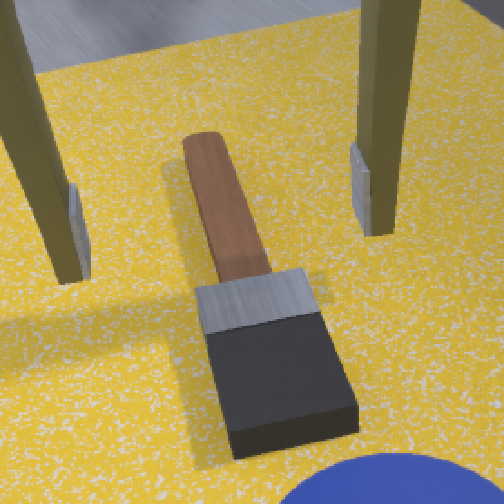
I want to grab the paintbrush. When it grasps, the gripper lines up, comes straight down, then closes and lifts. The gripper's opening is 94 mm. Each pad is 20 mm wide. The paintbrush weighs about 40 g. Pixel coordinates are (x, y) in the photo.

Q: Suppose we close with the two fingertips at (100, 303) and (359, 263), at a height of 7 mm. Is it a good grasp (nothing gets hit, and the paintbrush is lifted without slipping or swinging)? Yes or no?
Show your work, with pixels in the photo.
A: Way in: clear.
The fingers overlap it by 6 mm from their tips.
Width at the pads: 38 mm
Once gripped, the pads press on it head-on.
Weight: about 40 g
Center of mass: (247, 283), 3 mm horizontally from the middle of where it's gripped
The pads can hold that.
Answer: Yes
